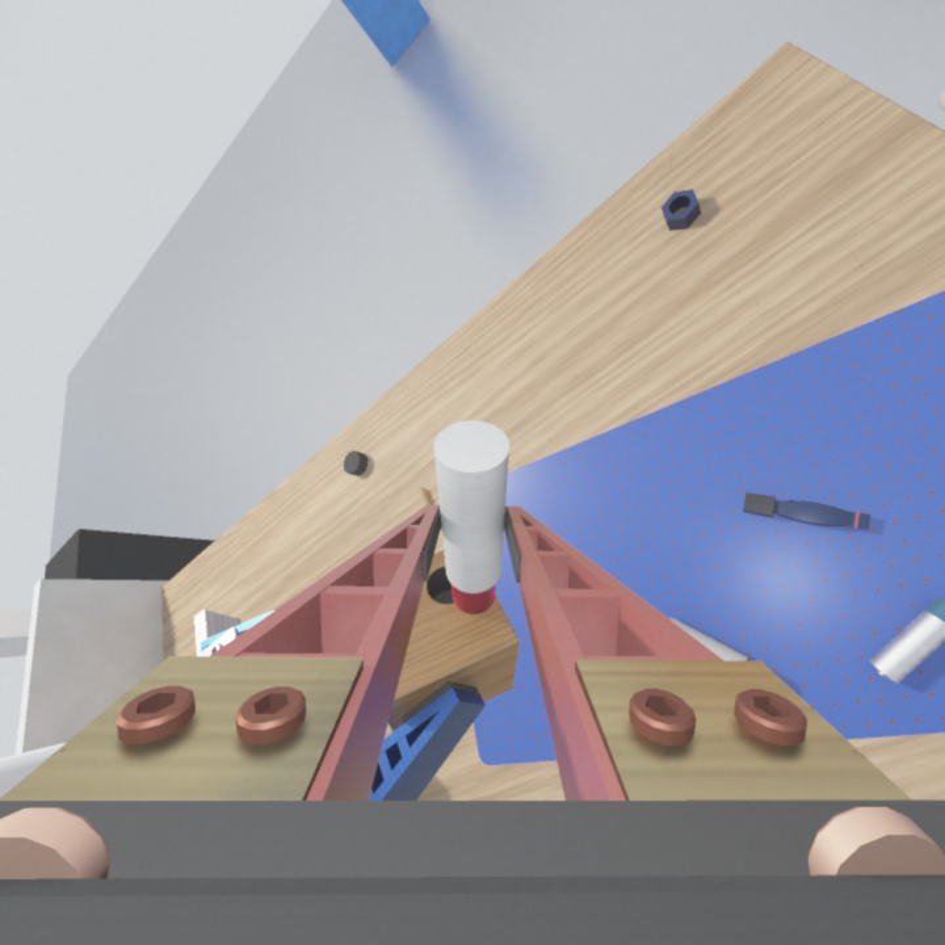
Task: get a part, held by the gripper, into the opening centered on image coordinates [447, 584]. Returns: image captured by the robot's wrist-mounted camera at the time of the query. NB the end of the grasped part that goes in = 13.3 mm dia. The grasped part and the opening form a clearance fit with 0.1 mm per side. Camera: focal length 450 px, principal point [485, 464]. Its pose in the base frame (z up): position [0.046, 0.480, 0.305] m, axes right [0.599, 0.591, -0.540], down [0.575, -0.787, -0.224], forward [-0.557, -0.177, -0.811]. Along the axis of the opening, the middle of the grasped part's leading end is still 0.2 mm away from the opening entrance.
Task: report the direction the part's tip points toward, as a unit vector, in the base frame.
[-0.01, -0.68, -0.73]
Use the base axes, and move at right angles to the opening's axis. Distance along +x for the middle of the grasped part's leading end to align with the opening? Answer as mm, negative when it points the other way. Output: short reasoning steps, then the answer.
Move right ≈ -8.0 mm, along [0.52, 0.63, -0.58]
Move to the far side ≈ 4.5 mm, along [-0.85, 0.38, -0.35]
x: -8.0 × 0.52 + 4.5 × -0.85 = -8.0 mm
Final answer: -8.0
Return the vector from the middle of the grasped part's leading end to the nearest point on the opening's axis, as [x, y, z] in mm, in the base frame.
[-8.0, -3.3, 3.1]
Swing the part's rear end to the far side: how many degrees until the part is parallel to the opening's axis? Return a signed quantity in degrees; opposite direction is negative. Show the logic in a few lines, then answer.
If it were straight, the part would be seen about 28° from end-on
It's seen about 28° from end-on
Its rear end leans 28 - 28 = 0°
Final answer: 0
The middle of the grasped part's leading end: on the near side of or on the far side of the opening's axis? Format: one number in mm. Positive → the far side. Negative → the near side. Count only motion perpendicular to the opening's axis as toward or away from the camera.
-4.5
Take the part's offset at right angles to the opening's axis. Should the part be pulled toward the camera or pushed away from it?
pushed
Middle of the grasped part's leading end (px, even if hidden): [474, 595]
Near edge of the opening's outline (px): [448, 604]
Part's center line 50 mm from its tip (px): [472, 489]
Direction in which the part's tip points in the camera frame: [-0.01, 0.70, 0.72]
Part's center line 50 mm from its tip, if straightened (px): [471, 489]
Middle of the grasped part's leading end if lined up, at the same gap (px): [447, 584]
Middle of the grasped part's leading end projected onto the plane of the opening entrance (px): [474, 595]
